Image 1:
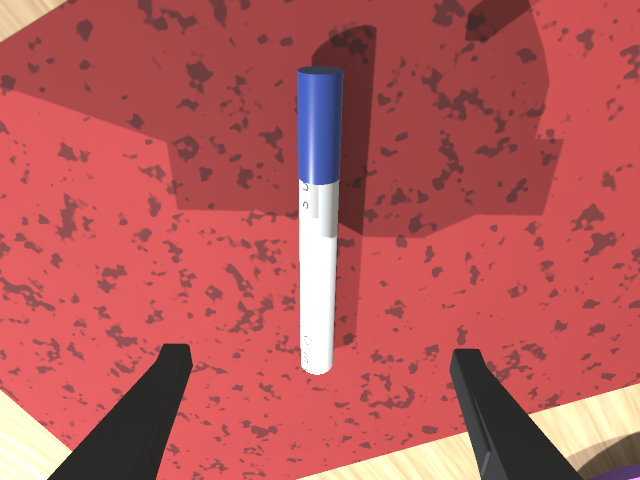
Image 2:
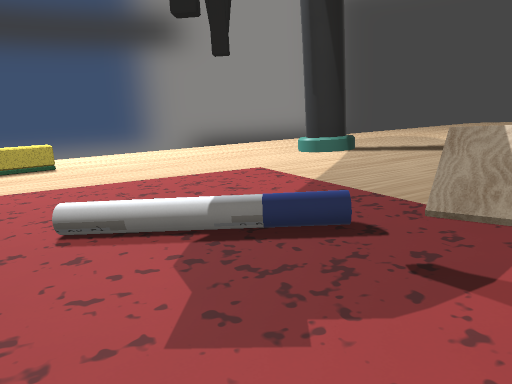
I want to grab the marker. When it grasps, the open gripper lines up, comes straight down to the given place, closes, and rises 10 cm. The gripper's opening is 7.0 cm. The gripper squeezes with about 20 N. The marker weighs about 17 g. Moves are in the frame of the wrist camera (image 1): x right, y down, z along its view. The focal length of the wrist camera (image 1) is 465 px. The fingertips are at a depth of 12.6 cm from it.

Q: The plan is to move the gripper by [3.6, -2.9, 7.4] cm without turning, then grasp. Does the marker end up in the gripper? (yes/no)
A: no
